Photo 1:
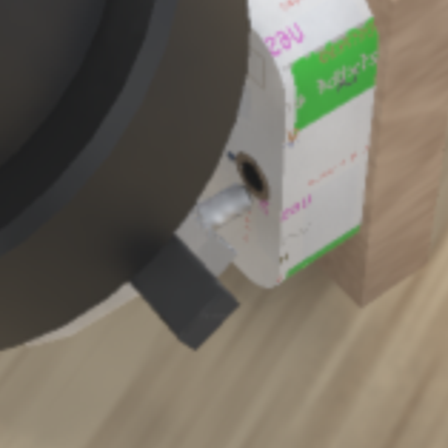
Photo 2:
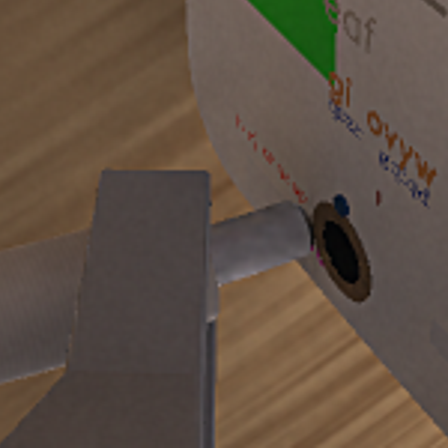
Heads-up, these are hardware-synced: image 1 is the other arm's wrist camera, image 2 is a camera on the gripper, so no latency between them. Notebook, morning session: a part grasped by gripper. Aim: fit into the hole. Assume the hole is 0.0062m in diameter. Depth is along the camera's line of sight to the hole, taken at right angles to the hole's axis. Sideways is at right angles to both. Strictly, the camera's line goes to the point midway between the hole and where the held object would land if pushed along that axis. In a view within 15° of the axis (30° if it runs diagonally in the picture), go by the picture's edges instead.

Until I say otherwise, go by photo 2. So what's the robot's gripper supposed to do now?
Tilt the part's back end 2° down in the image, pivoting on its tip. Move the part 3.5 mm down in the image and 2.6 mm closer to the camera. Then slide it straight in.
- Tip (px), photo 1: [245, 194]
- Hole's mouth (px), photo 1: [252, 176]
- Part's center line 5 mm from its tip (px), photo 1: [223, 207]
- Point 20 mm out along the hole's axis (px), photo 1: [161, 231]
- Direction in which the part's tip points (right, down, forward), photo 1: [0.83, -0.42, 0.38]
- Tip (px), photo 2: [304, 225]
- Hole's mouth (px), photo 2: [341, 252]
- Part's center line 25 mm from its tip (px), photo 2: [39, 306]
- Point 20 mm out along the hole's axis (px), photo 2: [132, 331]
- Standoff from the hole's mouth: 1.3 mm
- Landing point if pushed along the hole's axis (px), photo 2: [316, 220]
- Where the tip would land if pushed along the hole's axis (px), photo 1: [251, 191]

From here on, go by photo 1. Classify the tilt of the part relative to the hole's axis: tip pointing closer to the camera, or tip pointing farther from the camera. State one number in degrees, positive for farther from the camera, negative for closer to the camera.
-2
